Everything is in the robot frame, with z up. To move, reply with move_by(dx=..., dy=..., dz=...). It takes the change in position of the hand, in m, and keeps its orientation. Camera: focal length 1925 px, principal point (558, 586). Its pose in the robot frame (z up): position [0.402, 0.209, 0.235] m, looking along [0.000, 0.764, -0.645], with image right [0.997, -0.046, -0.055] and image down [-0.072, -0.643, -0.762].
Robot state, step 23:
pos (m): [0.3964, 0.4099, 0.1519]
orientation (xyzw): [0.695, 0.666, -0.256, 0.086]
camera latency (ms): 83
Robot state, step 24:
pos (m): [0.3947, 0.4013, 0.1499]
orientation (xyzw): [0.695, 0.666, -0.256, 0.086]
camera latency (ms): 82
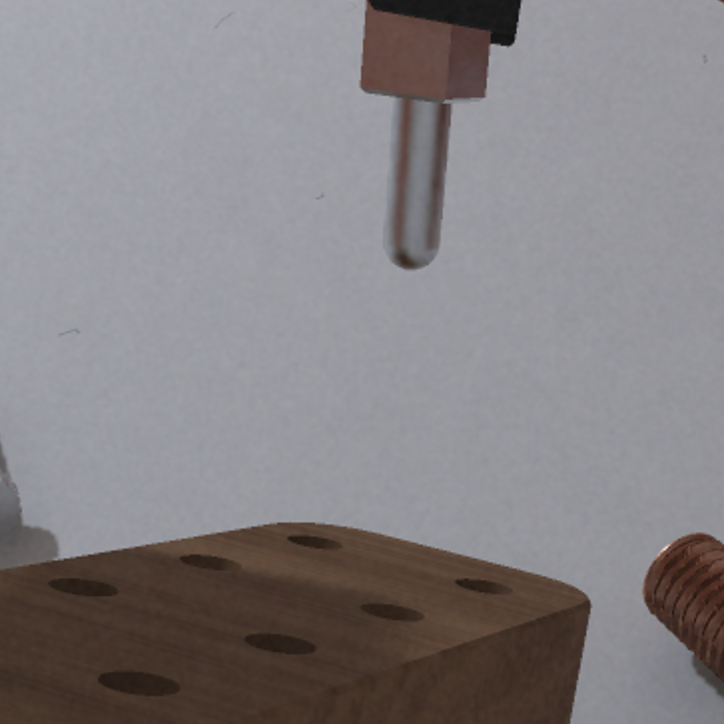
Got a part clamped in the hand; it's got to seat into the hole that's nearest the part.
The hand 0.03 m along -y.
move_by(dx=0.0000, dy=-0.0300, dz=0.0000)
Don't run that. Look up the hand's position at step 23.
[0.3964, 0.4099, 0.1519]
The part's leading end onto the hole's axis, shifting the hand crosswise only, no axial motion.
move_by(dx=0.0038, dy=0.0062, dz=-0.0044)
